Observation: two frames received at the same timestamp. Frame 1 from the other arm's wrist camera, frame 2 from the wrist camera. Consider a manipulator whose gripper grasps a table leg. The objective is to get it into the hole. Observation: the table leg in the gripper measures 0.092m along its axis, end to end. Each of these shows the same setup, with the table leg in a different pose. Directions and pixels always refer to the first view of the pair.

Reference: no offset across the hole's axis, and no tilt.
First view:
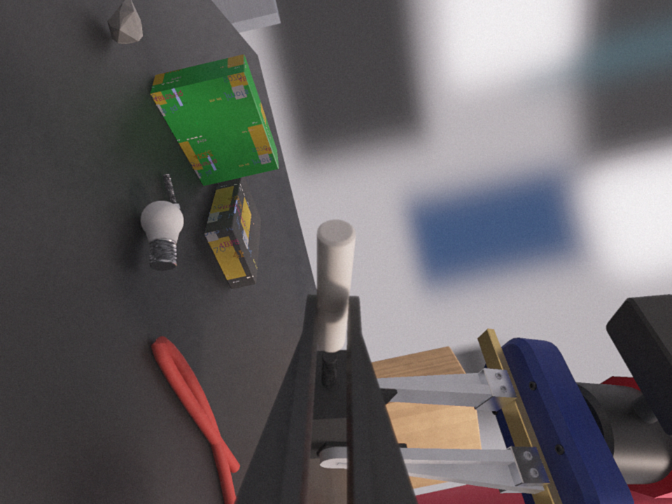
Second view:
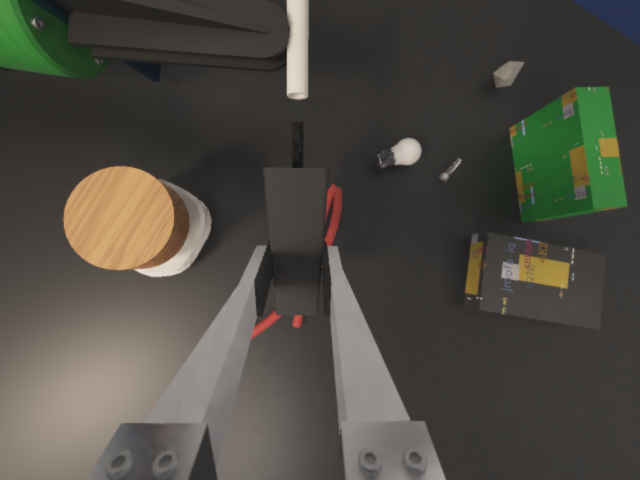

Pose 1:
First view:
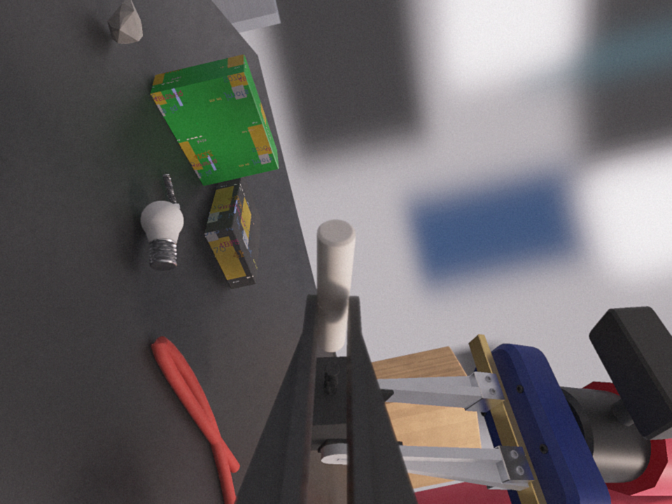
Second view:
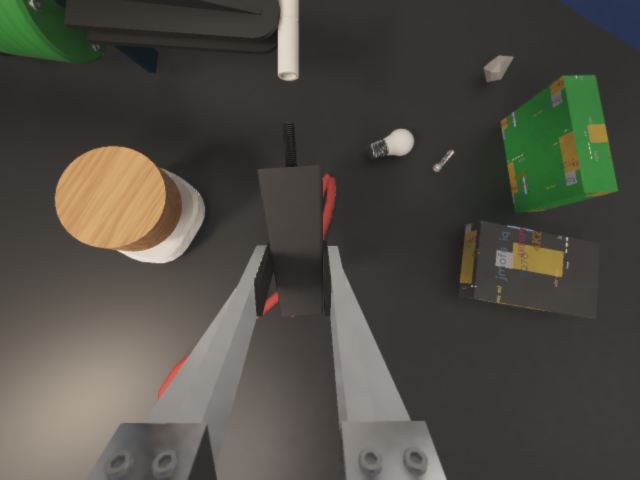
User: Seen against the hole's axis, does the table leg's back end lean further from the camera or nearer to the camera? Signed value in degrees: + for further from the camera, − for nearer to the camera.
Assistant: 4
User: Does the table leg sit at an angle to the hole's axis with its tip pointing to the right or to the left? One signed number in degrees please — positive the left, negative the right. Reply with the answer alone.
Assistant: -1
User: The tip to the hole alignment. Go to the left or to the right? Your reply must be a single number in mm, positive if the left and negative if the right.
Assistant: 1
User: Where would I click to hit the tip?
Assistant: [332, 368]

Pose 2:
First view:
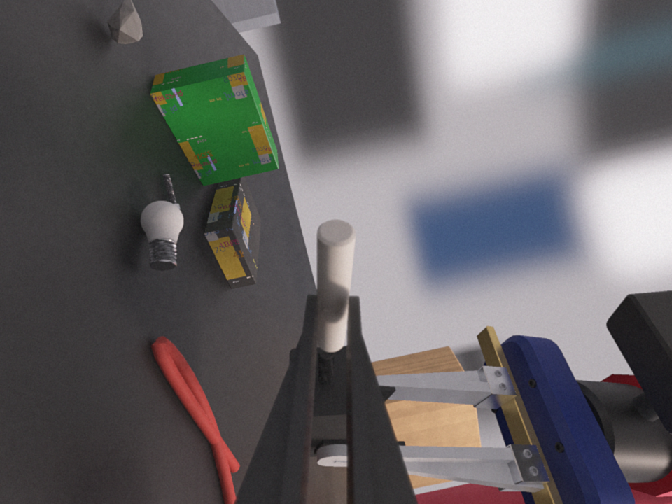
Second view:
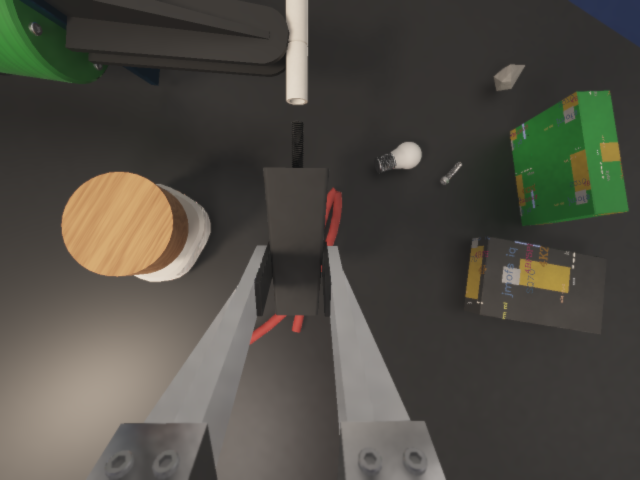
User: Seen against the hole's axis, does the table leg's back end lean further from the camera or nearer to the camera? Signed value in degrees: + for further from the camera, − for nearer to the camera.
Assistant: 0
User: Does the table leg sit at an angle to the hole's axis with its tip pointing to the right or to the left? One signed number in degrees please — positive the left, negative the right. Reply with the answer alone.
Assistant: 0
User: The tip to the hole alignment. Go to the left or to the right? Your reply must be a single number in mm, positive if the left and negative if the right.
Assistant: -1
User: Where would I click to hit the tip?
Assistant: [326, 351]

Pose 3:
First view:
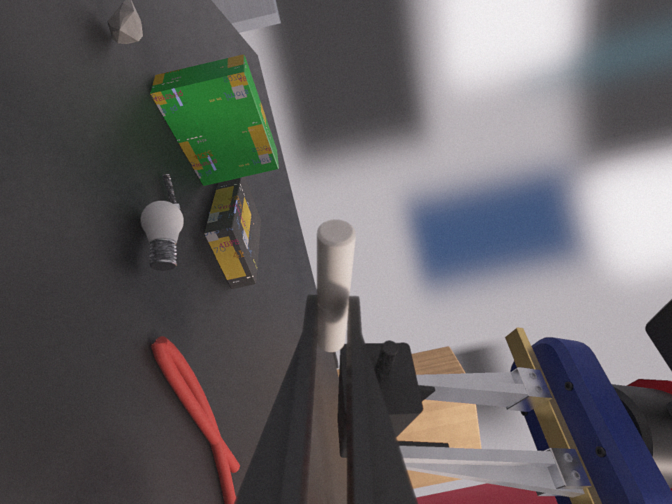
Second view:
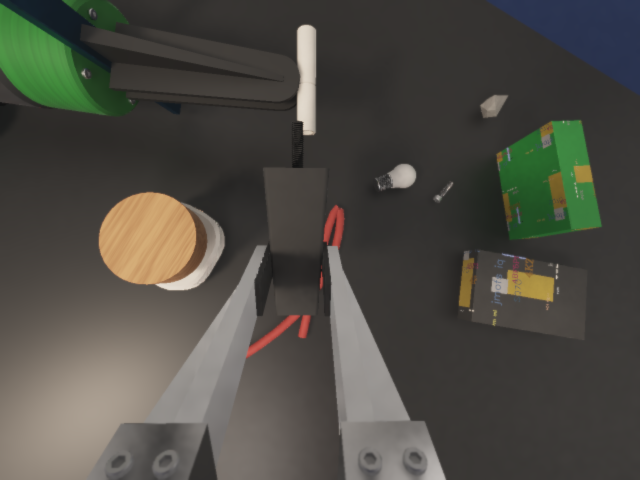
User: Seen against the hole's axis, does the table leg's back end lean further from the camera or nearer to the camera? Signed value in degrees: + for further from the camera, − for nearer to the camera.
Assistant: -1
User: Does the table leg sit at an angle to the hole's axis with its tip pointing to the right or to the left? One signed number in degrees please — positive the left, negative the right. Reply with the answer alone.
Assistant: -3
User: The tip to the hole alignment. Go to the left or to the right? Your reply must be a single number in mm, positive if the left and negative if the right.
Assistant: 21
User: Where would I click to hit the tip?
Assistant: [390, 347]
